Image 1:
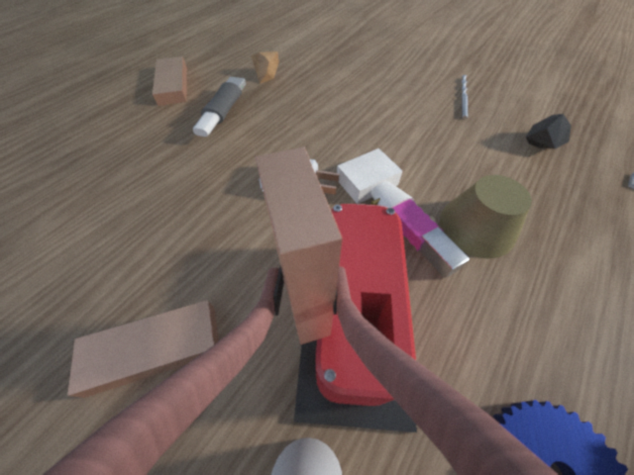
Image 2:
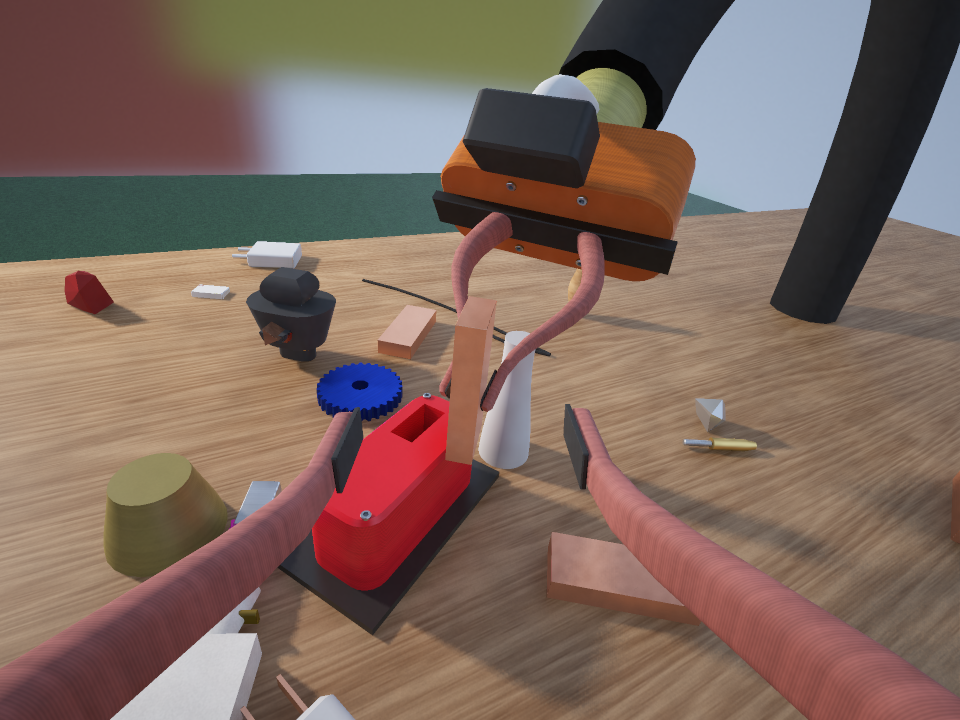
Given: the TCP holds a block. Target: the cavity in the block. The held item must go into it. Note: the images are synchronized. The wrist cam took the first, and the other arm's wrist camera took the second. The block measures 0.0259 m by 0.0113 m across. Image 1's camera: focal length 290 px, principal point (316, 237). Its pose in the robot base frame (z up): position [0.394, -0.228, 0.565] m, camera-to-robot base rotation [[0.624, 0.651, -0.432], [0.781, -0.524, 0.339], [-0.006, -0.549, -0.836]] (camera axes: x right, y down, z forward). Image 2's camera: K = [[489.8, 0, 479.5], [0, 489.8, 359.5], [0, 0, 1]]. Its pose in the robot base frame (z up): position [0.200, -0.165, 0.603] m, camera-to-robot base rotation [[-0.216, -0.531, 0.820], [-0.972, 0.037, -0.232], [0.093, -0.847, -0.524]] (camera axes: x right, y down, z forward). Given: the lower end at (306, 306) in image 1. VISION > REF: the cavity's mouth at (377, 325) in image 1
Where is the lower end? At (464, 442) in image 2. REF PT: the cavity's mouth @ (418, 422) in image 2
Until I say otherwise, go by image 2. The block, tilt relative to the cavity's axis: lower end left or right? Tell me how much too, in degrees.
0 degrees
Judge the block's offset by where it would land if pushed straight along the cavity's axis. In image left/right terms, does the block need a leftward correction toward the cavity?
Yes
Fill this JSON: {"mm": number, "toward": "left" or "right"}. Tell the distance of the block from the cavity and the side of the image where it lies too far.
{"mm": 21.6, "toward": "right"}
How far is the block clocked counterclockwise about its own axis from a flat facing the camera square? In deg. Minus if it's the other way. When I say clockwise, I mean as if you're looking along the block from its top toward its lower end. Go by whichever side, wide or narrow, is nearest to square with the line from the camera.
-7
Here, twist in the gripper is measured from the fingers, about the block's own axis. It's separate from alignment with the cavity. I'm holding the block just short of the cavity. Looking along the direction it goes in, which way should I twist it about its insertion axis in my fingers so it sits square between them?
Clockwise
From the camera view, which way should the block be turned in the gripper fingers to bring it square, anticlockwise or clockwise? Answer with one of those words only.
clockwise
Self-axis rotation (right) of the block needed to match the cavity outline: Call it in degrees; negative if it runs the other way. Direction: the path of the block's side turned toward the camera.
-21
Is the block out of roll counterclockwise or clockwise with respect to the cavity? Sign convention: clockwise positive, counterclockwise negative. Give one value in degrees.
-21
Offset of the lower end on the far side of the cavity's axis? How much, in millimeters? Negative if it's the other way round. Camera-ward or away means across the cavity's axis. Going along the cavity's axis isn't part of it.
-18.0
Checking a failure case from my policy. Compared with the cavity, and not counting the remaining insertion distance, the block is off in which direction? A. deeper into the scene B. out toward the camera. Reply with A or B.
B
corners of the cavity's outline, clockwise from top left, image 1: (360, 291), (391, 293), (396, 364), (361, 361)
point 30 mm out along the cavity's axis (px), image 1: (394, 296)
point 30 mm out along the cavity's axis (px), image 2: (420, 369)
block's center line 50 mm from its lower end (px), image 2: (473, 346)
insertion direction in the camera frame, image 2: [-0.09, 0.85, 0.52]
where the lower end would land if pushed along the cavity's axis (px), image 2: (463, 450)
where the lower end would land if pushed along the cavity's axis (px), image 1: (306, 310)
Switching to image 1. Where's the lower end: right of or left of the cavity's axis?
left
